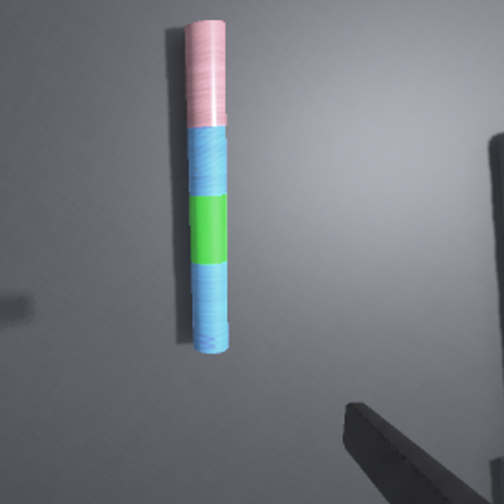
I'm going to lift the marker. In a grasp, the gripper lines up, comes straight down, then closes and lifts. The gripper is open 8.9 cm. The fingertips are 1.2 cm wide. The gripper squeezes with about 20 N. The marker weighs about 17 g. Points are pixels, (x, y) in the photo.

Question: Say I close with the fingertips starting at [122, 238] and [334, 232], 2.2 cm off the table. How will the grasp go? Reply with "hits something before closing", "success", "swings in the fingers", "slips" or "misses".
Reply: misses
